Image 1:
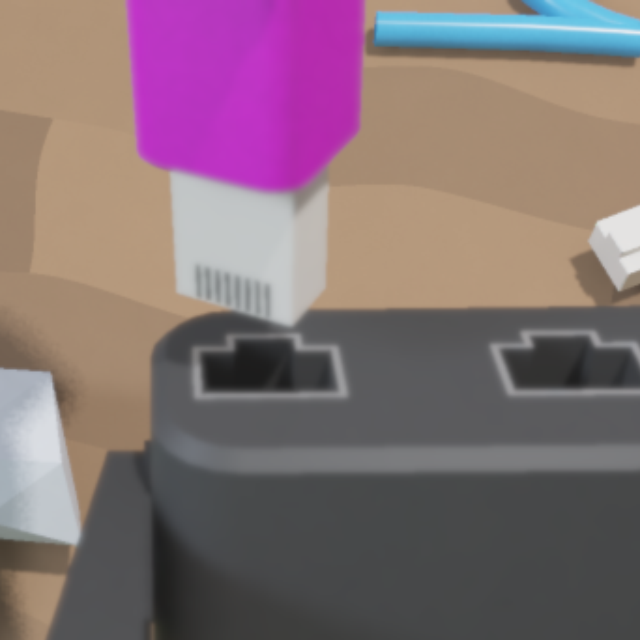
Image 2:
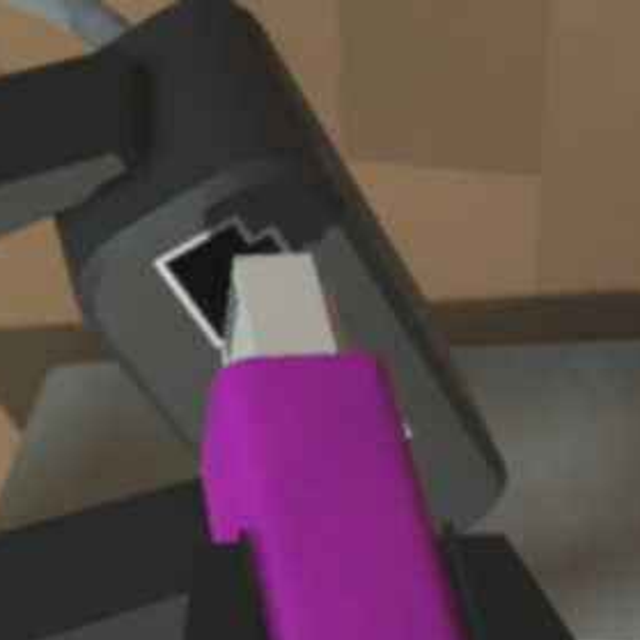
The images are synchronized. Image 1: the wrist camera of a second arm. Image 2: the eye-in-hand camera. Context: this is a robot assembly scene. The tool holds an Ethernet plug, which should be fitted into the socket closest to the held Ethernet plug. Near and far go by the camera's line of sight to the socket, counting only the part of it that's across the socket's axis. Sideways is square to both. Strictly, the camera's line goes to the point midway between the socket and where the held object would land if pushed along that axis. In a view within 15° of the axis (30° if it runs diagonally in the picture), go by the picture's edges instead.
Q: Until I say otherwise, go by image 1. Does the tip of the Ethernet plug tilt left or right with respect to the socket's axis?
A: Right
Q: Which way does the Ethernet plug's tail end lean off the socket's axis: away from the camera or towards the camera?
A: Towards
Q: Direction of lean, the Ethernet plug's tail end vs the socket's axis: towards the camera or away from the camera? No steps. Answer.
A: Towards
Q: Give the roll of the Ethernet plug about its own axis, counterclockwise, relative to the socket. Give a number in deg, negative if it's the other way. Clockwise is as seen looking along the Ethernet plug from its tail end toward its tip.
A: -31.5
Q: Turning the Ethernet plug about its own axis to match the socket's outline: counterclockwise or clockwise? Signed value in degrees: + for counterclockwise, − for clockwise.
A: 31.5
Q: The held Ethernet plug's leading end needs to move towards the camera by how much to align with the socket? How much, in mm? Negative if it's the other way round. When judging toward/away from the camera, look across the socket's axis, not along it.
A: 2.7
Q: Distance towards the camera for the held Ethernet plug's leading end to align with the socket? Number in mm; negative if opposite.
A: 2.7
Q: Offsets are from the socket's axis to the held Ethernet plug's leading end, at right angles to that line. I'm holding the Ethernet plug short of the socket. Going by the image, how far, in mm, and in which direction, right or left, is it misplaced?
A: 1.8 mm, left
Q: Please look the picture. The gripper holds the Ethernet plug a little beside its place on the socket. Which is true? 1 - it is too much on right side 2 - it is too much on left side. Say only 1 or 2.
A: 2
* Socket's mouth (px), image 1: x=267, y=371
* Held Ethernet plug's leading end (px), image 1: x=251, y=292
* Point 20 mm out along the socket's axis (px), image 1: x=276, y=170
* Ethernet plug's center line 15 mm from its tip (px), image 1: x=248, y=143
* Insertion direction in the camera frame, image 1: [0.02, 0.81, 0.58]
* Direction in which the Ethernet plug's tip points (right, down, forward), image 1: [0.07, 0.76, 0.65]
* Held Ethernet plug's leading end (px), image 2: x=264, y=303
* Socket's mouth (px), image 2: x=226, y=283
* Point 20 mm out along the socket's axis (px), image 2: x=279, y=429
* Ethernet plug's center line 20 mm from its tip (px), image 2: x=300, y=460
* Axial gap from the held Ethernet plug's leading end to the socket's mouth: 6.7 mm
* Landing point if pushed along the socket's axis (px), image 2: x=247, y=257
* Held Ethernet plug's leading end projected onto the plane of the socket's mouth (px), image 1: x=248, y=355
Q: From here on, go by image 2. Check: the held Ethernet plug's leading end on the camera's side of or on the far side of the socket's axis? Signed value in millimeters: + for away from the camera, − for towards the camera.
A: -2.1
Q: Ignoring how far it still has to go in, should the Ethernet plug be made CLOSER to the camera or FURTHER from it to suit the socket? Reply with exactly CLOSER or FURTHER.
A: FURTHER
